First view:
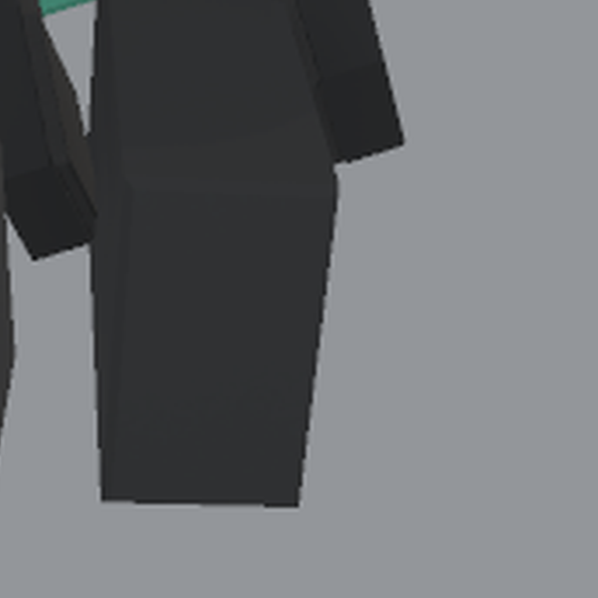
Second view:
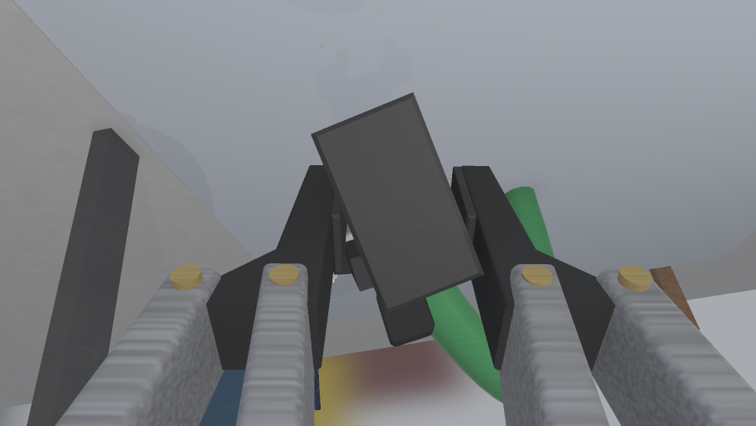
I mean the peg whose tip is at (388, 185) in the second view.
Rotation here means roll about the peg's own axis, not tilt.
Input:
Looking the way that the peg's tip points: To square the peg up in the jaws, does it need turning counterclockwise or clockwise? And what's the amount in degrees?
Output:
Clockwise, 22.2°
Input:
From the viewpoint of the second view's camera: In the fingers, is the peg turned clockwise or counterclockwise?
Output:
Counterclockwise
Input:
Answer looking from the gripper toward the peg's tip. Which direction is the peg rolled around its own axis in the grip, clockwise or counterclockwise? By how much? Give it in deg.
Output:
Counterclockwise, 22.2°
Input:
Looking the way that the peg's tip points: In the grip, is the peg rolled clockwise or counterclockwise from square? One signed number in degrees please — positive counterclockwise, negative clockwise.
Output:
+22.2
